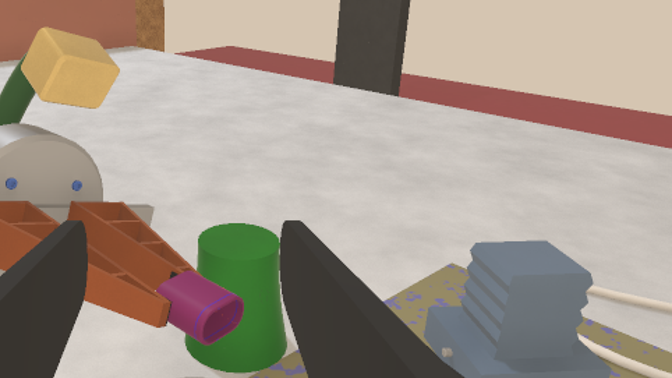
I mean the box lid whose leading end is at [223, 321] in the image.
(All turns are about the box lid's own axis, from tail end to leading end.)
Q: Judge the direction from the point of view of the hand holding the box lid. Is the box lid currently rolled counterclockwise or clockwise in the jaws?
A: clockwise
